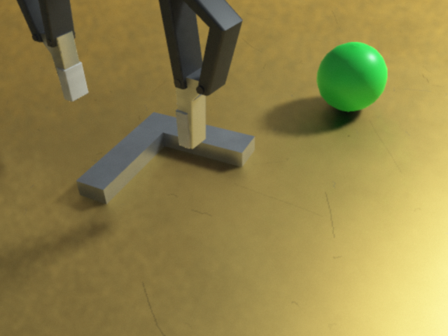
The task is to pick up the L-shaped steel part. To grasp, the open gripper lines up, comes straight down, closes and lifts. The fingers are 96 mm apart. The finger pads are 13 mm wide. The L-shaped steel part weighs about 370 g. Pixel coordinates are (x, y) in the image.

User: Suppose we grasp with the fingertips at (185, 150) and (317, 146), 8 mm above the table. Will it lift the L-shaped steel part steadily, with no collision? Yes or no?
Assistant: No
